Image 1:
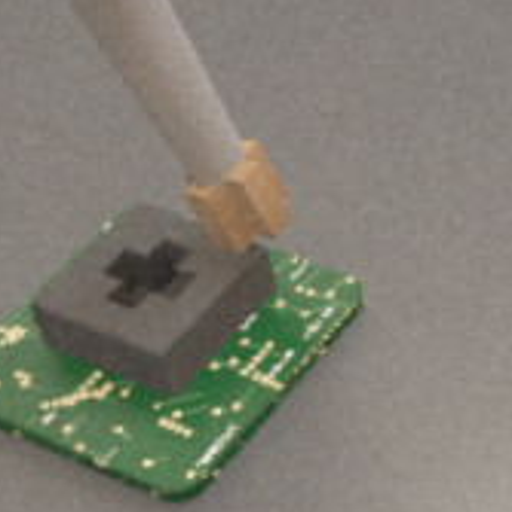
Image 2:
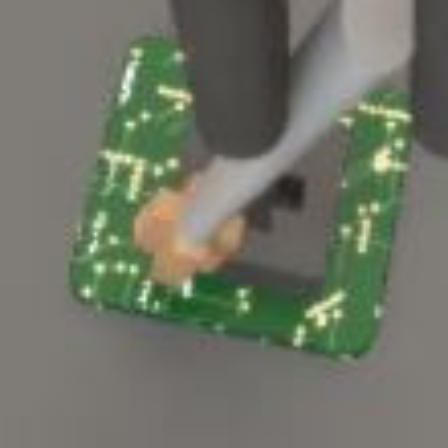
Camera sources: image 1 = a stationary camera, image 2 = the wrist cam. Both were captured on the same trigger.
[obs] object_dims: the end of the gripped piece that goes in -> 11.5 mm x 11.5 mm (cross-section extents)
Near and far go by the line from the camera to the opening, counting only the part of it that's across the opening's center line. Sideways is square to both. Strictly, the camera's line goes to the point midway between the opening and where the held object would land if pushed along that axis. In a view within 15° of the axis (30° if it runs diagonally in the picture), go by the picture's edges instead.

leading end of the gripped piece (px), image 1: [255, 225]
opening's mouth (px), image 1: [148, 272]
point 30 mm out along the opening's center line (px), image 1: [91, 105]
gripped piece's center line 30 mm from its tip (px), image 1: [152, 54]
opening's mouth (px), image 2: [258, 185]
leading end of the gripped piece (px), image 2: [172, 246]
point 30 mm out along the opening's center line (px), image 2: [281, 85]
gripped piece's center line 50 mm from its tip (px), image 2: [320, 80]
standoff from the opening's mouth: 2.2 mm
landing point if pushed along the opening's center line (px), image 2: [172, 252]
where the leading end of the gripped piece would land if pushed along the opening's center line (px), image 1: [258, 236]

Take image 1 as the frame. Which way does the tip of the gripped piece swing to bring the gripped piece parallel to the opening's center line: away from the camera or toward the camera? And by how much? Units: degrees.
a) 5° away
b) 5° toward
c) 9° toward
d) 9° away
d

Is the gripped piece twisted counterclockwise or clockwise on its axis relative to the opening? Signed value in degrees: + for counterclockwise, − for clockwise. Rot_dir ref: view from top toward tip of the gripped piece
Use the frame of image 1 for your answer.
-2

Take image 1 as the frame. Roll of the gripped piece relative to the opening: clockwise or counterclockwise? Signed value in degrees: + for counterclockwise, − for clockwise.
-2

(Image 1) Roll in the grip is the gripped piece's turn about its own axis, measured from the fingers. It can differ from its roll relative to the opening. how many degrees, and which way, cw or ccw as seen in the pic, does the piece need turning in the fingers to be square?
11° ccw

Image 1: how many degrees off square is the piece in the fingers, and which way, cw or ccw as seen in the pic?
11° cw

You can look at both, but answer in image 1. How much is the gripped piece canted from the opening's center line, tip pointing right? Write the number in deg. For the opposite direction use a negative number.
+12

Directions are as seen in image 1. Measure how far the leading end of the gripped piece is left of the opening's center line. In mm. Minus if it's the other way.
-15.3

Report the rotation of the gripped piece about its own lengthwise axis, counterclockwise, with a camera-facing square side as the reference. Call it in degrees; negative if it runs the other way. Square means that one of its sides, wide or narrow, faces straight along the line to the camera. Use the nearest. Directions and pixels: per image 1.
+32
